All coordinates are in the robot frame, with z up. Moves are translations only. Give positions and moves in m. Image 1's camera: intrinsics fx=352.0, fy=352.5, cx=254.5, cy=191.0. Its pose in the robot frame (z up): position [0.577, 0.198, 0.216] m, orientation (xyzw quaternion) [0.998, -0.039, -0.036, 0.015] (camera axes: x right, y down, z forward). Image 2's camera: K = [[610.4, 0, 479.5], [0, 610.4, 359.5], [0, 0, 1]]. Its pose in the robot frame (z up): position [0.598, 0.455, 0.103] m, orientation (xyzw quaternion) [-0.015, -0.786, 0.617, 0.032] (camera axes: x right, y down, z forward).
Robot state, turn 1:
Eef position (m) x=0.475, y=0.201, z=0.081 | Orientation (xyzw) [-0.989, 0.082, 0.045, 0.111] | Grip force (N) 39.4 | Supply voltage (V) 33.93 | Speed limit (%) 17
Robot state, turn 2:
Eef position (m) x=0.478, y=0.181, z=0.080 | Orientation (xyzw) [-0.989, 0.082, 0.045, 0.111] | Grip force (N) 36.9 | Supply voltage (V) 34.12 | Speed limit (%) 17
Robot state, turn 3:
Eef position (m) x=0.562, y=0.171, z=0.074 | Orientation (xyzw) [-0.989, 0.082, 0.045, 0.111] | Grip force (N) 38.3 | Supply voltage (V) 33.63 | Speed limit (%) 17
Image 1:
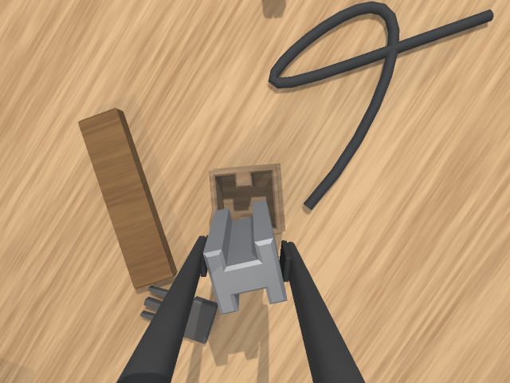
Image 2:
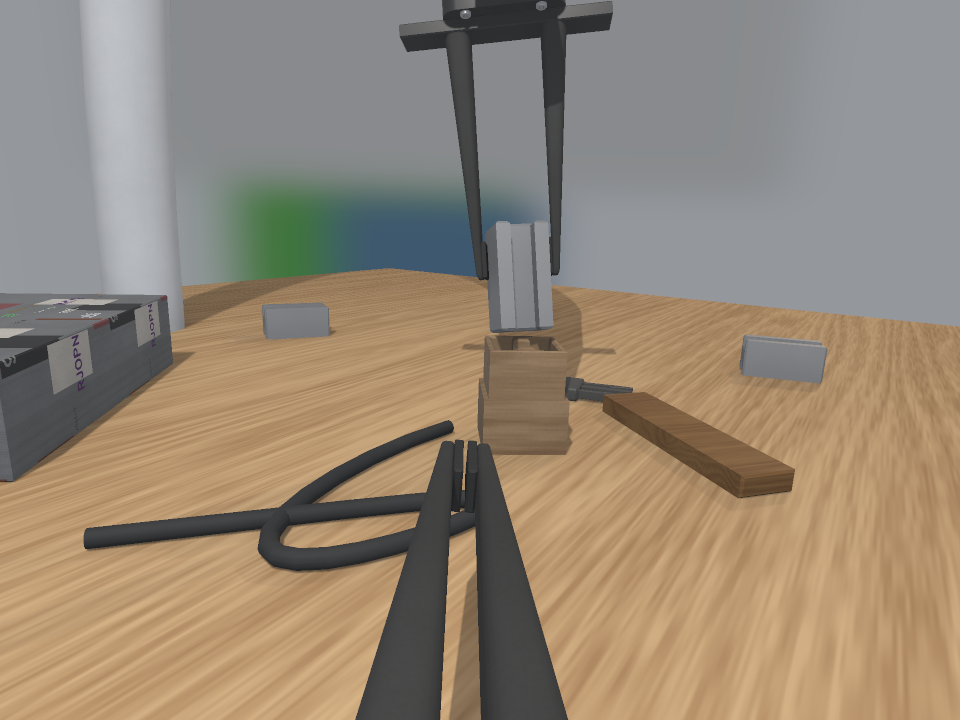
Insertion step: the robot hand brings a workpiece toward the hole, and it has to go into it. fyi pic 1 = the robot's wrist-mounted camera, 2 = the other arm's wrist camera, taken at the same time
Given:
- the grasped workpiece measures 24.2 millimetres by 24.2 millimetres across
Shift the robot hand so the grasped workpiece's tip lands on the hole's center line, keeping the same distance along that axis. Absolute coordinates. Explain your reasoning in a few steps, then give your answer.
Now at x=0.562, y=0.171, z=0.074
Move by x=0.000, y=0.012, z=0.000
x: 0.562 + 0.000 = 0.562
y: 0.171 + 0.012 = 0.183
z: 0.074 + 0.000 = 0.074
Answer: x=0.562, y=0.183, z=0.074

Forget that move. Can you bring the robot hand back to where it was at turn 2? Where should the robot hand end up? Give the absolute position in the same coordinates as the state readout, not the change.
x=0.478, y=0.181, z=0.080

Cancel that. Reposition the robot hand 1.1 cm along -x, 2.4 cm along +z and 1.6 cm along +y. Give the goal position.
x=0.551, y=0.187, z=0.098
